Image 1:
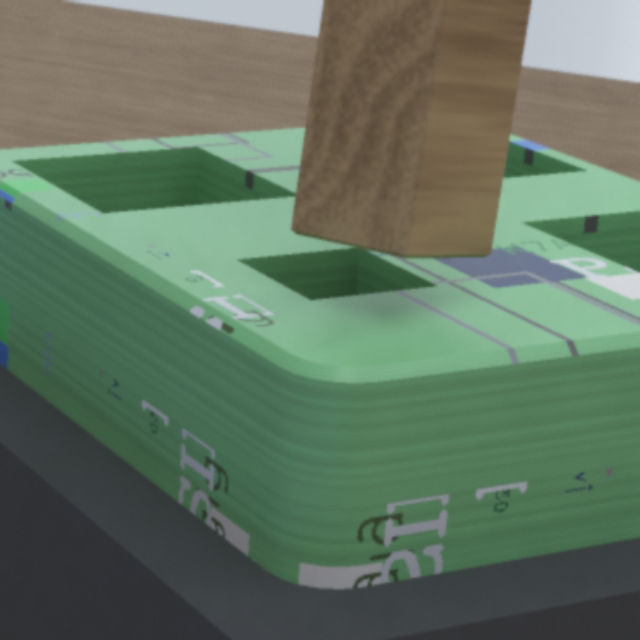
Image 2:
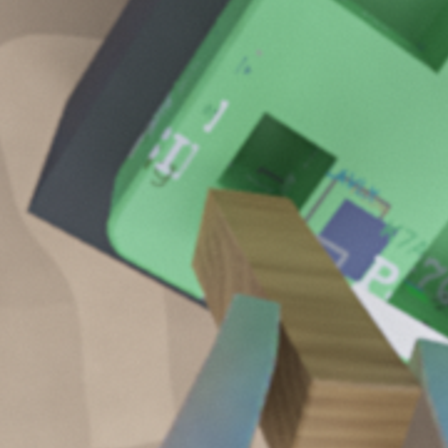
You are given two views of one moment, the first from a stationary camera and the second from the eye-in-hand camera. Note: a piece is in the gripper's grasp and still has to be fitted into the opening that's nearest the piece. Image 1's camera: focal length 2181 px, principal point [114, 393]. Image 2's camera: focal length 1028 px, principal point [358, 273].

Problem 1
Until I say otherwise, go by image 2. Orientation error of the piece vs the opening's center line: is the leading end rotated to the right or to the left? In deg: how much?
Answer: Left, 10°
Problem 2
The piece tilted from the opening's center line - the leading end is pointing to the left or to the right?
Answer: Left
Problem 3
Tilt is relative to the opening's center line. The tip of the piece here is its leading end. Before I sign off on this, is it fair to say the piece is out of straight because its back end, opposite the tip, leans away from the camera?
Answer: Yes
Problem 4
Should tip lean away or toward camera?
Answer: away
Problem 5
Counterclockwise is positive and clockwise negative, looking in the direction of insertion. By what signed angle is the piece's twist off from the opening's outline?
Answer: +20°
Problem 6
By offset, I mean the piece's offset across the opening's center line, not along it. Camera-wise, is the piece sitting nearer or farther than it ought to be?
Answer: farther
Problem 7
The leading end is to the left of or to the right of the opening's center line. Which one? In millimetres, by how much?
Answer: Left, 12.1 mm
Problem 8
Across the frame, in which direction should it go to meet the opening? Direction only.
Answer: right
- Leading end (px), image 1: [390, 245]
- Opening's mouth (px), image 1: [336, 272]
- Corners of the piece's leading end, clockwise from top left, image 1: [296, 234], [376, 234], [484, 257], [406, 258]
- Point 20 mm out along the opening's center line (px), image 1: [345, 148]
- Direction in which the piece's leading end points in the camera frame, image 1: [-0.13, 0.97, 0.19]
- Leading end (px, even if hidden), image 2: [239, 231]
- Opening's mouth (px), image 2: [277, 170]
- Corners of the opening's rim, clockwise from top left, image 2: [265, 110], [338, 158], [288, 227], [215, 183]
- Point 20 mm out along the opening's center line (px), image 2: [283, 199]
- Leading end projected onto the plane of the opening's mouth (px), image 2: [238, 217]
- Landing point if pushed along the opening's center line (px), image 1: [385, 303]
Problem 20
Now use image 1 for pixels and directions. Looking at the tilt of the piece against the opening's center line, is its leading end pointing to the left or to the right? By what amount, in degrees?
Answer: Left, 4°
